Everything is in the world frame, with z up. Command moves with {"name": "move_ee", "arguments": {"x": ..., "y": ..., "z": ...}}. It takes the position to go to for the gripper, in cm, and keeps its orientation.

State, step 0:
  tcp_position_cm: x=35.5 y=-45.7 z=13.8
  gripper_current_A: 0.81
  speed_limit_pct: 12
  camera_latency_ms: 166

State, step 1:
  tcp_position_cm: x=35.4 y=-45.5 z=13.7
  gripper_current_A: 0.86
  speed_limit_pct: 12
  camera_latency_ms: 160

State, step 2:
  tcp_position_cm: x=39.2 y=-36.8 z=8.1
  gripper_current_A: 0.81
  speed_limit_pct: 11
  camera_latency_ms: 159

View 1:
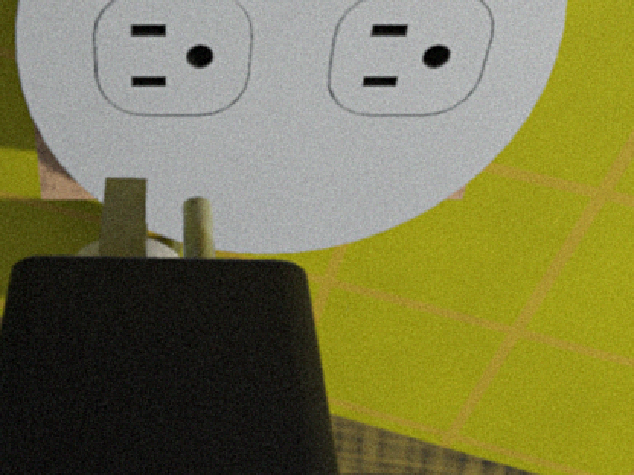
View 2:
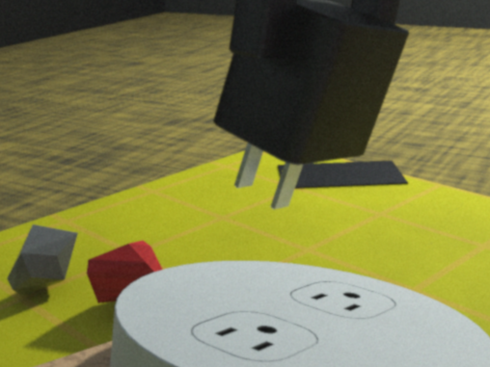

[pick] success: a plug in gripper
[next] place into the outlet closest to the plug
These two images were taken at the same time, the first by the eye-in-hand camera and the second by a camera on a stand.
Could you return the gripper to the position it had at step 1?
{"name": "move_ee", "arguments": {"x": 35.4, "y": -45.5, "z": 13.7}}
